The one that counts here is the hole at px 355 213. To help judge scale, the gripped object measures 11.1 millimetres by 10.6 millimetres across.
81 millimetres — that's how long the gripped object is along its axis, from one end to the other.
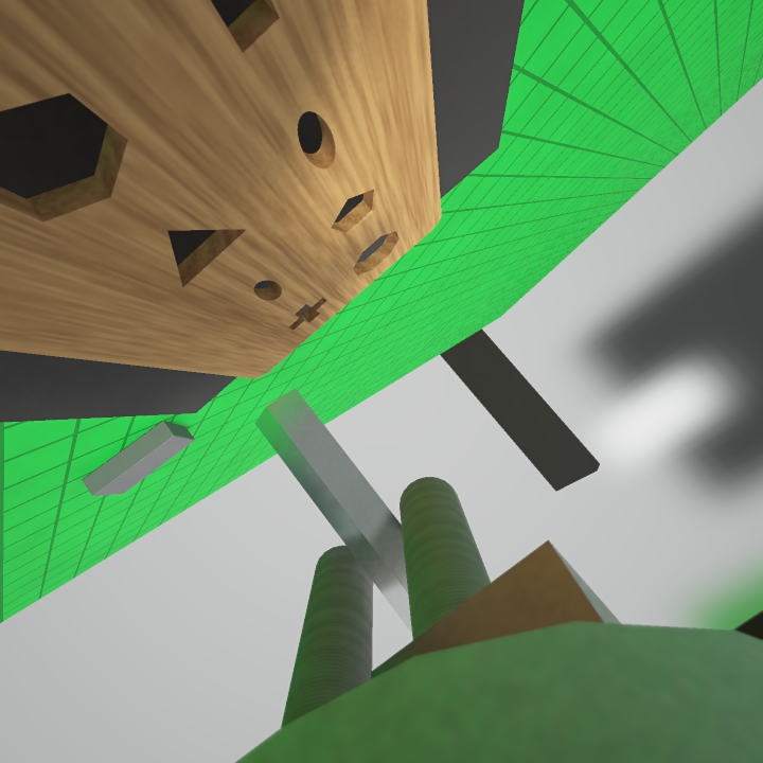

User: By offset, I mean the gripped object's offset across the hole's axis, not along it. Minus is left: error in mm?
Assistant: -37 mm
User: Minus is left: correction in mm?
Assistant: 37 mm
